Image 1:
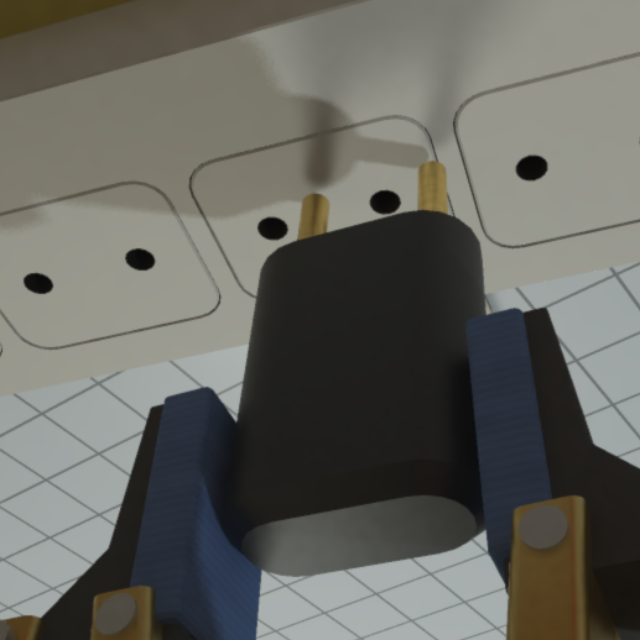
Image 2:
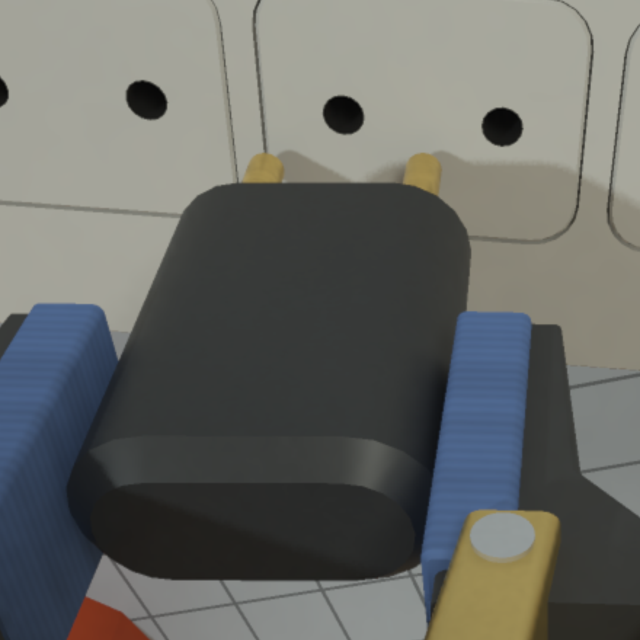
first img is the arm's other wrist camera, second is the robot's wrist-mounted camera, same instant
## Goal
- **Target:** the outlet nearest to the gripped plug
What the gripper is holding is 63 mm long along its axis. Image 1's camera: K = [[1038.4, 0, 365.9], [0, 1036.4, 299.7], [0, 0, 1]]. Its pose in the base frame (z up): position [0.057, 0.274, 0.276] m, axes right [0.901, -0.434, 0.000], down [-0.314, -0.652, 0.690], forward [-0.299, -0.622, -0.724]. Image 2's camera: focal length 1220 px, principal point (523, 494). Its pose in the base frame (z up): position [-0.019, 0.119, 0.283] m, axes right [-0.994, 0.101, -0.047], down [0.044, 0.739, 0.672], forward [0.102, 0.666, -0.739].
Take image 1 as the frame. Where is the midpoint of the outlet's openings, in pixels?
(328, 215)
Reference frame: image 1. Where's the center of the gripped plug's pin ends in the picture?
(373, 186)
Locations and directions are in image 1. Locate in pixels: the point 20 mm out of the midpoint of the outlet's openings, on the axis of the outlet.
(324, 301)
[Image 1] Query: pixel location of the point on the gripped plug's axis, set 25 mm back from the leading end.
(367, 299)
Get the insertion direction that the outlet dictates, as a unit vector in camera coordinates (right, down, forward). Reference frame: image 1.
[0.00, -0.69, 0.72]
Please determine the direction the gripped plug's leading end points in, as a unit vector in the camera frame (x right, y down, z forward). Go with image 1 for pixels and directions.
[0.03, -0.69, 0.72]
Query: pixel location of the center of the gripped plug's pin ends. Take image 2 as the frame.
(345, 167)
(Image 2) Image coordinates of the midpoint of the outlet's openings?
(422, 121)
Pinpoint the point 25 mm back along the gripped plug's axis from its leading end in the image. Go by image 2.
(316, 281)
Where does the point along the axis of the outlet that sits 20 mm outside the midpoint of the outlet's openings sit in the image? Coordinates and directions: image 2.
(402, 204)
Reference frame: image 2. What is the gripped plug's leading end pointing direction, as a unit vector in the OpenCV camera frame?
[0.01, -0.68, 0.74]
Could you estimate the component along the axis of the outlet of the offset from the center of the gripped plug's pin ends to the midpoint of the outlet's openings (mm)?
2.6
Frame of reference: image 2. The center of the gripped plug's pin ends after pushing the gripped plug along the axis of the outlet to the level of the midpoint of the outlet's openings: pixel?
(348, 157)
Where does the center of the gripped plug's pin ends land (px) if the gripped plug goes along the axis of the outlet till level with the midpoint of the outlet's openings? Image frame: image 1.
(373, 176)
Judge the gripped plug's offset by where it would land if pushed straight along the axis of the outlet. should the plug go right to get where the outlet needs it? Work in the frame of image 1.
no
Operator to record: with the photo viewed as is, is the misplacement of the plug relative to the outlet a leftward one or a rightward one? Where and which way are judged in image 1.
Rightward
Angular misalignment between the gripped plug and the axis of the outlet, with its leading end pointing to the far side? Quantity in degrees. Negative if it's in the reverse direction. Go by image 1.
0
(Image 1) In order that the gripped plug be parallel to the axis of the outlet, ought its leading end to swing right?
no
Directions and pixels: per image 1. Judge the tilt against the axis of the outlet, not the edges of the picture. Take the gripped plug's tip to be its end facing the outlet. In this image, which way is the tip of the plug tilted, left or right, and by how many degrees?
Right, 2 degrees
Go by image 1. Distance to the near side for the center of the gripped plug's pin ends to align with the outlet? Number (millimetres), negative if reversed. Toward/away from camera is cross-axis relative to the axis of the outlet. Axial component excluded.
-8.0
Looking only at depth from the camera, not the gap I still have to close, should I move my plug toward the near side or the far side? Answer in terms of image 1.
Toward the far side.
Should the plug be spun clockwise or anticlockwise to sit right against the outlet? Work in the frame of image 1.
clockwise
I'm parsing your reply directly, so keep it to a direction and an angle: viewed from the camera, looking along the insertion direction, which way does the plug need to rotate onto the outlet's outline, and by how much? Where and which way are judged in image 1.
clockwise 4°
